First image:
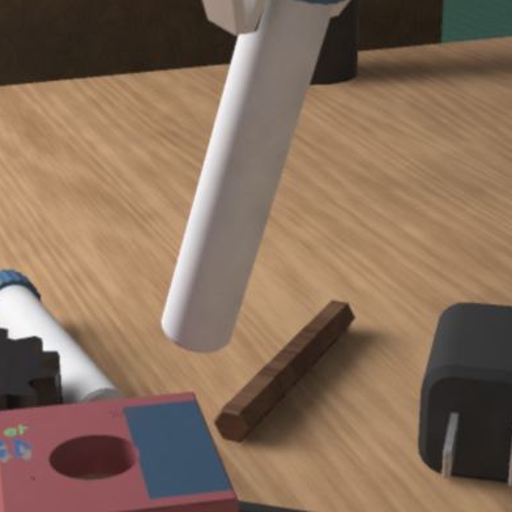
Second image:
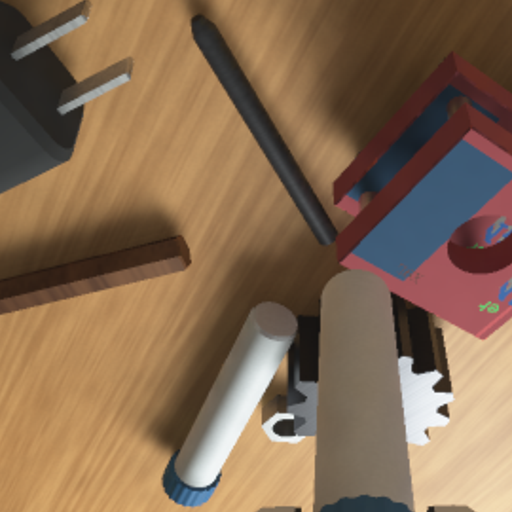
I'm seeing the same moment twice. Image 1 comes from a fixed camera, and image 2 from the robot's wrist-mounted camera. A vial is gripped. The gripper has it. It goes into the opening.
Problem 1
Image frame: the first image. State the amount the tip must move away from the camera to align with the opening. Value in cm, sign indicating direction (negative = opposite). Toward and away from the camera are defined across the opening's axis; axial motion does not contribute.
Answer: -1.8
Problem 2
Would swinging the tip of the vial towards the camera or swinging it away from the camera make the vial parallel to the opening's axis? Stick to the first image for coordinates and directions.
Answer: Towards
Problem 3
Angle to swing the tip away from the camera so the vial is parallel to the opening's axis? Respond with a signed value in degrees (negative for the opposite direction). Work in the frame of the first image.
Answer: -11
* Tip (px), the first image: (195, 333)
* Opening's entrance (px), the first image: (94, 456)
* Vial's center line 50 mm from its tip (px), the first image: (268, 79)
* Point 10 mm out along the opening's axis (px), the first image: (91, 403)
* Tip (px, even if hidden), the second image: (356, 298)
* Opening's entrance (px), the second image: (485, 245)
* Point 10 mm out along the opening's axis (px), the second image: (494, 280)
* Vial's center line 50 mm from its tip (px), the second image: (362, 464)
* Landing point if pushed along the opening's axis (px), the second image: (352, 250)
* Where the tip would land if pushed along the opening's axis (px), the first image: (196, 401)
